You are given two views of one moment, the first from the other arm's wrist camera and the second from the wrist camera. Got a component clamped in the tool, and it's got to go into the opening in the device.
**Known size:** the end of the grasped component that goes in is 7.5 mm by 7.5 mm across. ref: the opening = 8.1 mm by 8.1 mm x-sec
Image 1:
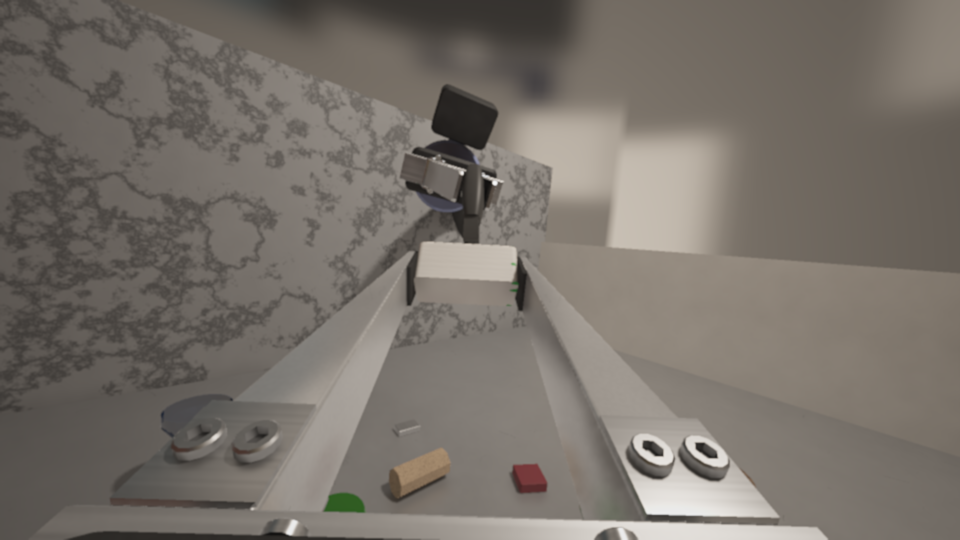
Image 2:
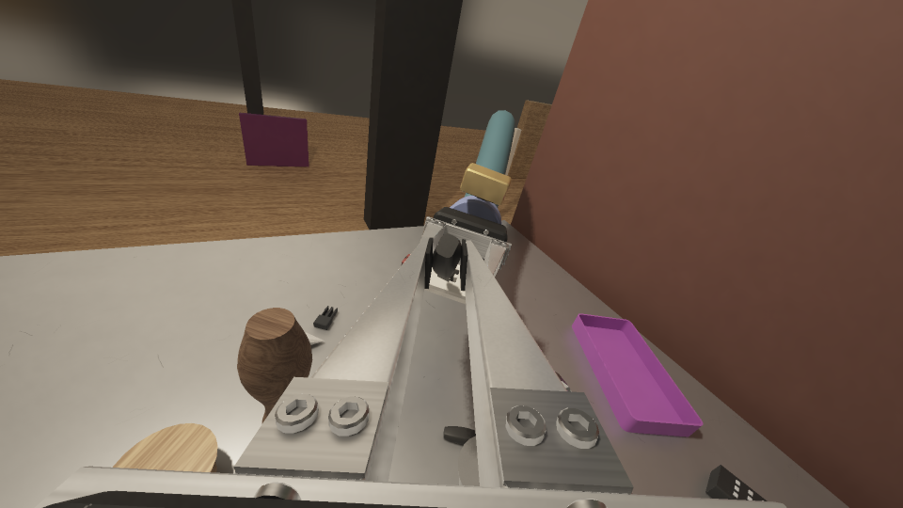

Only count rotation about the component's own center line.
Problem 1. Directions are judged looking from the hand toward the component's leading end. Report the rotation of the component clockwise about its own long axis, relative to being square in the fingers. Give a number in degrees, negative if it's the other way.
23
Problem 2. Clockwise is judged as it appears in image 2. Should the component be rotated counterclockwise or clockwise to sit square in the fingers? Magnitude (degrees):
Counterclockwise, 23°
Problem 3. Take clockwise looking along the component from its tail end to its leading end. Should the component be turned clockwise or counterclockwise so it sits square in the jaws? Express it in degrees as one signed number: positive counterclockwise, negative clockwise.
23
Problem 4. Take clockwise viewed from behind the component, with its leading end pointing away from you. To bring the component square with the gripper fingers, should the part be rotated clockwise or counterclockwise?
Counterclockwise
